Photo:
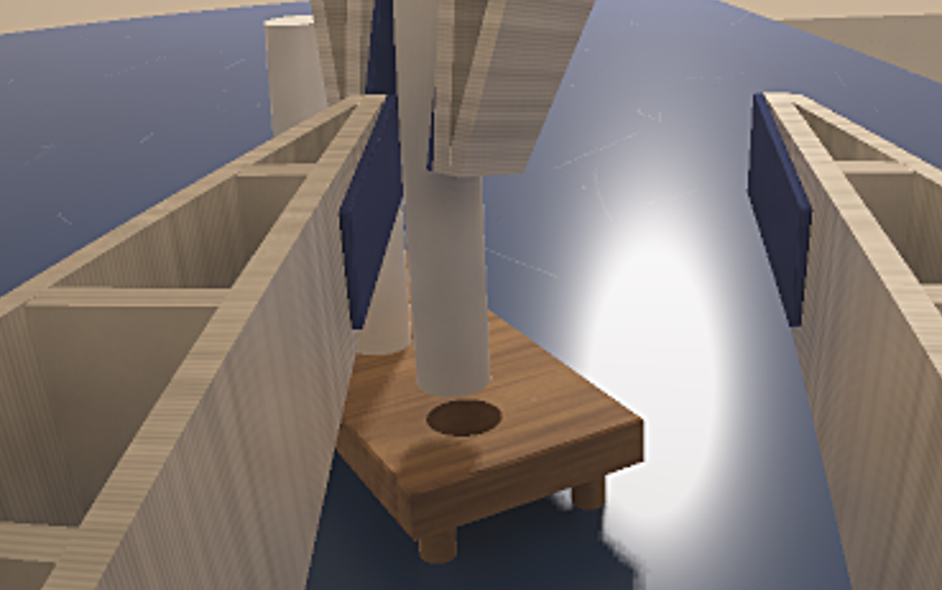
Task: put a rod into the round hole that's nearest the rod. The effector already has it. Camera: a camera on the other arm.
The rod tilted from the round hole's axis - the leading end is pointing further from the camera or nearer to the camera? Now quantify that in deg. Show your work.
If it were straight, the rod would be seen about 63° from end-on
It's seen about 63° from end-on
Its top leans 63 - 63 = 0°
Answer: 0°
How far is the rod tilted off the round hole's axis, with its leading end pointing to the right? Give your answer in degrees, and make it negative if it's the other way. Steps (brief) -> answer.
Leading end at (453, 379)
50 mm back along its center line: (434, 1)
If it were straight, that would be at (434, 1)
The difference has a component of 0.0 px to the right
At about 8.4 px/mm, that's 0.0 / 8.4 = 0.0 mm
Its top leans asin(0.0 / 50) = 0° that way
Answer: 0
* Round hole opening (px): (464, 417)
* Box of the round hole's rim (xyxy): [426, 399, 502, 436]
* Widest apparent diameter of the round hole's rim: 76 px
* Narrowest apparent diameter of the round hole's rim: 37 px
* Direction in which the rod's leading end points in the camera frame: [0.01, 0.93, 0.36]
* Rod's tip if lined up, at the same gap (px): (462, 380)
